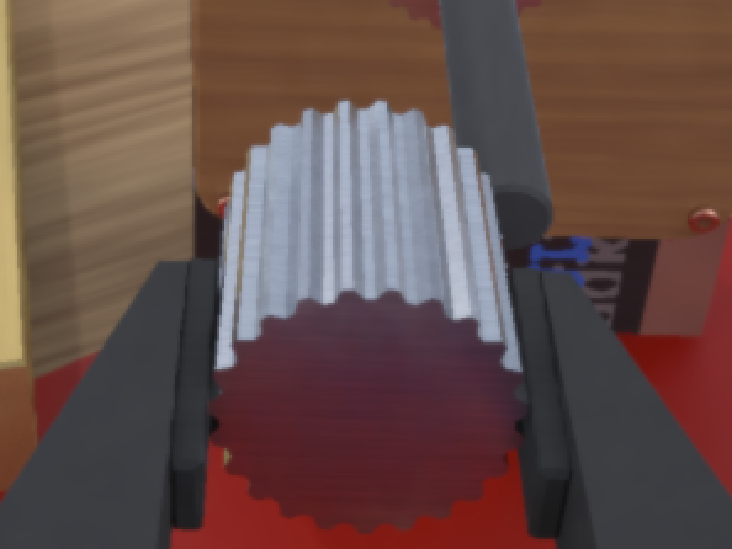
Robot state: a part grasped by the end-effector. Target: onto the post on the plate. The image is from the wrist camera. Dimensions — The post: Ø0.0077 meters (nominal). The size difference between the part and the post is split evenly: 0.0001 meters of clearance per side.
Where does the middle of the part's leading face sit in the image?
(360, 215)

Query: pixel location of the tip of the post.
(509, 221)

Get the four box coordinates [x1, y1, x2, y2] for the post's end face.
[469, 191, 548, 249]

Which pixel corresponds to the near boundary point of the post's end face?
(507, 192)

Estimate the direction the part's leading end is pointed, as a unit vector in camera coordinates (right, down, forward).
[0.01, -0.44, 0.90]

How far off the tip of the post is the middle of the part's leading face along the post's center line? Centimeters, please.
0.16 cm

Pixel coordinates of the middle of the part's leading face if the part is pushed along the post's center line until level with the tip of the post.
(360, 201)

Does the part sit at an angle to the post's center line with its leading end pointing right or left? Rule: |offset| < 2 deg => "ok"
ok

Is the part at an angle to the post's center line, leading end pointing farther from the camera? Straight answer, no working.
Yes

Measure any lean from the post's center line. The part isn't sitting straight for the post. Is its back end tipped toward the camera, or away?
Toward

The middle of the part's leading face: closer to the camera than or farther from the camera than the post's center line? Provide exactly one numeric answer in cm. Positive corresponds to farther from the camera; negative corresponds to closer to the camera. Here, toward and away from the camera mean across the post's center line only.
-0.35

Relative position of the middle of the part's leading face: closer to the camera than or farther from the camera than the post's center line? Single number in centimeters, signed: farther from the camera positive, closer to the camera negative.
-0.35
